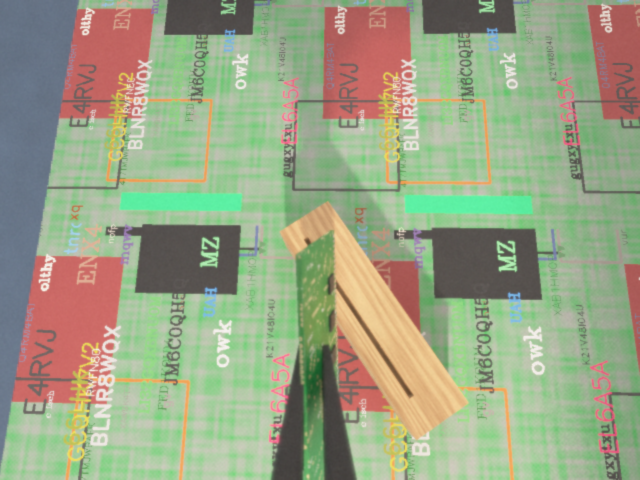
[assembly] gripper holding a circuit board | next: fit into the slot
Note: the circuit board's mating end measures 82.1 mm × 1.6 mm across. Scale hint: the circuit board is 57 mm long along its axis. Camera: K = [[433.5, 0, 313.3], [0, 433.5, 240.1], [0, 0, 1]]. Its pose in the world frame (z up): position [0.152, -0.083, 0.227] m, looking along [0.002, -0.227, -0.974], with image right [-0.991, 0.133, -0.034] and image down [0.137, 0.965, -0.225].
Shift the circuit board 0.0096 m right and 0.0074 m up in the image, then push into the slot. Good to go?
Not yet. Tilt the circuit board's rear end 10° right and 21° up in the image, pivoting on its leading end. Roll it 34° counterclockwise, as seen from its rear end. Then make that move, and slide it straight in.

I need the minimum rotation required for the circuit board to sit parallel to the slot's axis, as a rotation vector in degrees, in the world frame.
[19, -13, 0]

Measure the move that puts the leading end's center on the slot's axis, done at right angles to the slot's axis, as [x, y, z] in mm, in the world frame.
[-10.5, -6.0, 0.0]

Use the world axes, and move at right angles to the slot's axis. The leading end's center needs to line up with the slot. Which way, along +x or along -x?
-x

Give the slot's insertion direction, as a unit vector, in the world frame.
[0.00, 0.00, -1.00]

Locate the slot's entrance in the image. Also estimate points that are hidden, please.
(356, 314)

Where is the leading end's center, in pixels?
(335, 330)

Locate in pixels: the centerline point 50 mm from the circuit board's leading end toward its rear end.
(308, 388)

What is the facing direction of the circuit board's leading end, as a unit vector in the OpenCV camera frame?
[0.20, -0.14, 0.97]

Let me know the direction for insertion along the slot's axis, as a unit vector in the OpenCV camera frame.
[0.03, 0.22, 0.97]

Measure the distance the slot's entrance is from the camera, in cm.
19.5 cm

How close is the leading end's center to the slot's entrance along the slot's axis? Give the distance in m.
Hard to tell when looking along the axis: probably 0.0000 to 0.0210 m. A look from the side would help.

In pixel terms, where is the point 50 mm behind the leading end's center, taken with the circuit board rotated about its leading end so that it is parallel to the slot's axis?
(337, 326)

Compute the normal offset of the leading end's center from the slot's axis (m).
0.0121 m
